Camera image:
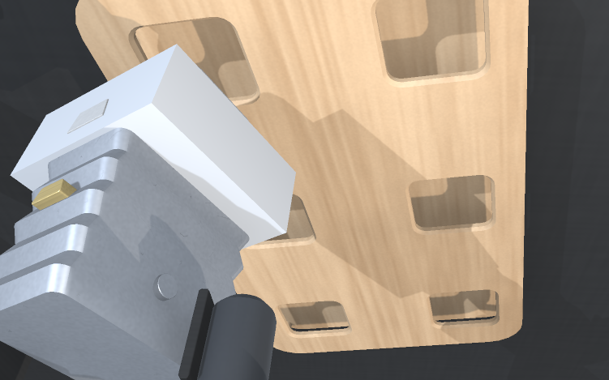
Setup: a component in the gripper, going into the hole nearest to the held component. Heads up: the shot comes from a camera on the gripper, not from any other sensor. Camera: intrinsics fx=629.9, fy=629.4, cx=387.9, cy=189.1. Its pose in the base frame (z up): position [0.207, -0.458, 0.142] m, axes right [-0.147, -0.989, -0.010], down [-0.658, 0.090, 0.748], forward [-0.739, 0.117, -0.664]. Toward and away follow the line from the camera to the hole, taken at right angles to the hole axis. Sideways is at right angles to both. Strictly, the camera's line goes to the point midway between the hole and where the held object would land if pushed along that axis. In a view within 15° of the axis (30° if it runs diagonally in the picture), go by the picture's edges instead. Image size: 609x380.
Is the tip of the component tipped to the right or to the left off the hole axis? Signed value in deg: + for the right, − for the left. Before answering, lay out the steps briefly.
Tip at (187,112)
50 mm back along its center line: (128,278)
If it were straight, that would be at (131,283)
The difference has a component of 4.4 px to the left
At about 5.48 px/mm, that's 4.4 / 5.48 = 0.8 mm
Its rear end leans asin(0.8 / 50) = 1° that way, so its tip points to the right
Final answer: 1

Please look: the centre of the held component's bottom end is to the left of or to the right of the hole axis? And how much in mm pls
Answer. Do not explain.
right, 1.4 mm

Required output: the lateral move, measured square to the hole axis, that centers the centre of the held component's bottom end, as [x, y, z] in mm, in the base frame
[5.3, -2.0, 0.0]

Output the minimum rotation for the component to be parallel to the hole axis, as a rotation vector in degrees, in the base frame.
[0, -2, 0]

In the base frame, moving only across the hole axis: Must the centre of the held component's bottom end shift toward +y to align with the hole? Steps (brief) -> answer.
Move to the right ≈ -1.4 mm, along [-0.57, -0.82, 0.00]
Move further from the camera ≈ -5.5 mm, along [-0.82, 0.57, 0.00]
y: -1.4 × -0.82 + -5.5 × 0.57 = -2.0 mm
Final answer: no

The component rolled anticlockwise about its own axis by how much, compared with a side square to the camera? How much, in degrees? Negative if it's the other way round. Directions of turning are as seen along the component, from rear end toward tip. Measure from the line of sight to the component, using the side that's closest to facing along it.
-34

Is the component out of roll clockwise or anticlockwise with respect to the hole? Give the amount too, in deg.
anticlockwise, 21°

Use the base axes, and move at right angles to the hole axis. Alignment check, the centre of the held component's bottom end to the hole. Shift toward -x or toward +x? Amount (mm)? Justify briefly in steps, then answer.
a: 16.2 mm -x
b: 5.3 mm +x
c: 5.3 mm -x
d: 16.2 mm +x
Move to the right ≈ -1.4 mm, along [-0.57, -0.82, 0.00]
Move further from the camera ≈ -5.5 mm, along [-0.82, 0.57, 0.00]
x: -1.4 × -0.57 + -5.5 × -0.82 = 5.3 mm
Final answer: b

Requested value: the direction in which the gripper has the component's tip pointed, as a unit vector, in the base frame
[-0.04, 0.01, -1.00]

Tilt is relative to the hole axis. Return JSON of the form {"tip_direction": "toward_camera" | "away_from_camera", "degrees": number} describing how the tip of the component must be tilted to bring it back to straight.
{"tip_direction": "toward_camera", "degrees": 2}

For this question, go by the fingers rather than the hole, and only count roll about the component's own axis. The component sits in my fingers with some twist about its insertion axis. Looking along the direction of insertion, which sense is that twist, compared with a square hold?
Counterclockwise

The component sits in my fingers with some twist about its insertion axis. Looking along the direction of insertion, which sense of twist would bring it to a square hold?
Clockwise

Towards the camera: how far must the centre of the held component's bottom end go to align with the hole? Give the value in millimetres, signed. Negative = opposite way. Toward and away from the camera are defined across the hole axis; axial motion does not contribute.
5.5

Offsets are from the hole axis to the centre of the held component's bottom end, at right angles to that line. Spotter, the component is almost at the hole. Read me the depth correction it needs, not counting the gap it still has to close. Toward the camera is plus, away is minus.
+5.5 mm

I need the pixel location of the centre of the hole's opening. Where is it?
(196,67)

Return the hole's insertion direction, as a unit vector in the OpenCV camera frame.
[0.01, -0.75, 0.66]

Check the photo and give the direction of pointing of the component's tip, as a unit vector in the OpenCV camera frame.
[0.01, -0.72, 0.69]

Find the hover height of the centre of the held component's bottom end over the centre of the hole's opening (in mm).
10.9 mm

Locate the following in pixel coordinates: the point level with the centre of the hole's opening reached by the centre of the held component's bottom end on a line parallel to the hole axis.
(197,84)
